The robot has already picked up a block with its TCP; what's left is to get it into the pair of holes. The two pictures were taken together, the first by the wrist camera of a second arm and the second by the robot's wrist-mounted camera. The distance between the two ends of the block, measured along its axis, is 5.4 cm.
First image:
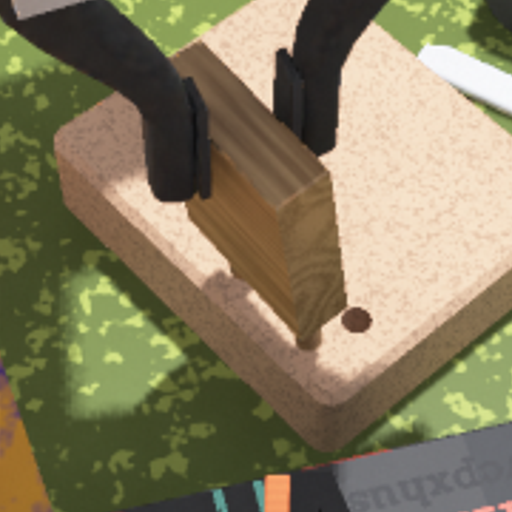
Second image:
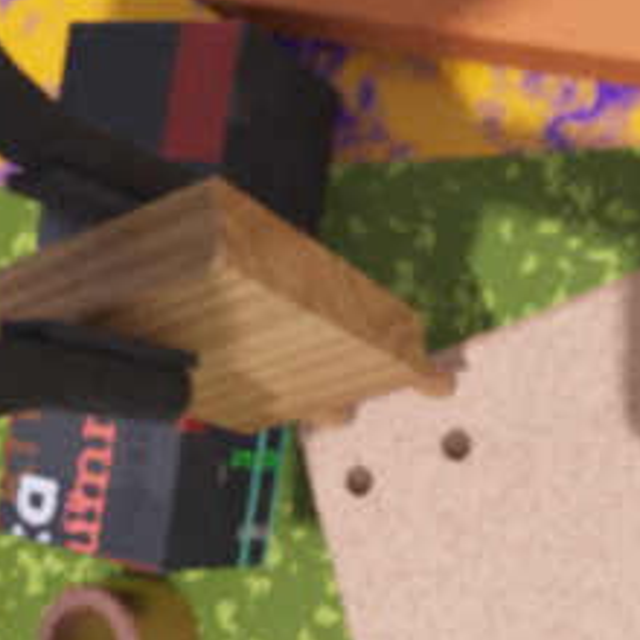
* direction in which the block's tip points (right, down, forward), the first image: [0.08, 0.41, 0.91]
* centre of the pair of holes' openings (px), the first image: (321, 287)
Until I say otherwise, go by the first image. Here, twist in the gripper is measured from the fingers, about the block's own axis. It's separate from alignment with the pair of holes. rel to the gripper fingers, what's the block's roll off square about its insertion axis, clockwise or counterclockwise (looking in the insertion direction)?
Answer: counterclockwise
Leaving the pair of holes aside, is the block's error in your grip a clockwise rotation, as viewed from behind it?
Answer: No
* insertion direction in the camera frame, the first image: [-0.03, 0.48, 0.88]
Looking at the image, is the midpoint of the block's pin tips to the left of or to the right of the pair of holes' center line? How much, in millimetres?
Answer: left, 7.4 mm
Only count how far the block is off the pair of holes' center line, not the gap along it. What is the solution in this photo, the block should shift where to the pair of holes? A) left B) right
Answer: B
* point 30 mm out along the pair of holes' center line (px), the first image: (328, 181)
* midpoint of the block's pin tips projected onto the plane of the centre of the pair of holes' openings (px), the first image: (276, 314)
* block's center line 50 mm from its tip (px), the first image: (240, 136)
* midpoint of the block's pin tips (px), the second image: (387, 401)
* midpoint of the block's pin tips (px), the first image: (276, 304)
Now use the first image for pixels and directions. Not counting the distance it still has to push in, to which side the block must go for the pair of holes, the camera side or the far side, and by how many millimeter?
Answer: To the far side, 5.8 mm.
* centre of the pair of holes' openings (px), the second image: (406, 463)
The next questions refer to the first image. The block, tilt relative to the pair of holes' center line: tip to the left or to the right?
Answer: right
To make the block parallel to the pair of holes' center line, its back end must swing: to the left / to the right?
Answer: right
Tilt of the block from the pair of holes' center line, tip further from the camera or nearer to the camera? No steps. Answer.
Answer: further
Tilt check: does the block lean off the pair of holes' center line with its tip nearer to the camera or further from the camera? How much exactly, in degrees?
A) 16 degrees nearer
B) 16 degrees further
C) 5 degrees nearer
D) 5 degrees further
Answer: D
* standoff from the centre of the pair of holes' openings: 2.9 mm
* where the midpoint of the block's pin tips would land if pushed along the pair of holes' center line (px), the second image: (397, 403)
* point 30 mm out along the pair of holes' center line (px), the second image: (286, 450)
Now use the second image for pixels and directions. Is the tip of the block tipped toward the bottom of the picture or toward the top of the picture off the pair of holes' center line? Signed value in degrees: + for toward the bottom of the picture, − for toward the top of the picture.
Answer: 7
